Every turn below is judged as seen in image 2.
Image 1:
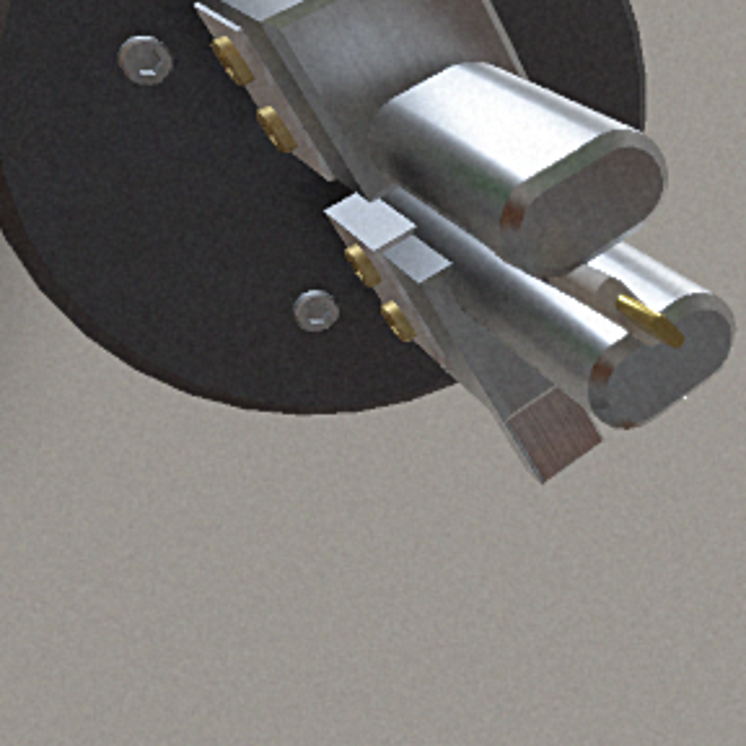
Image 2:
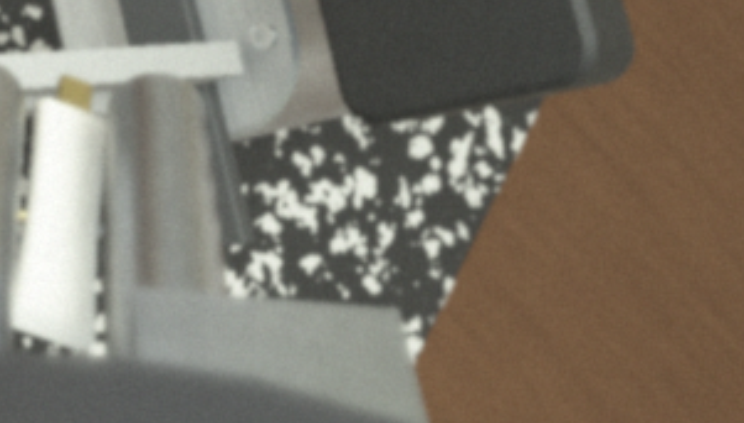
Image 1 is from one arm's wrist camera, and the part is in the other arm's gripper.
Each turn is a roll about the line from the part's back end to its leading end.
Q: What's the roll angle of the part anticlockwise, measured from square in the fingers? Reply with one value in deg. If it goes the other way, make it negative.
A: -17
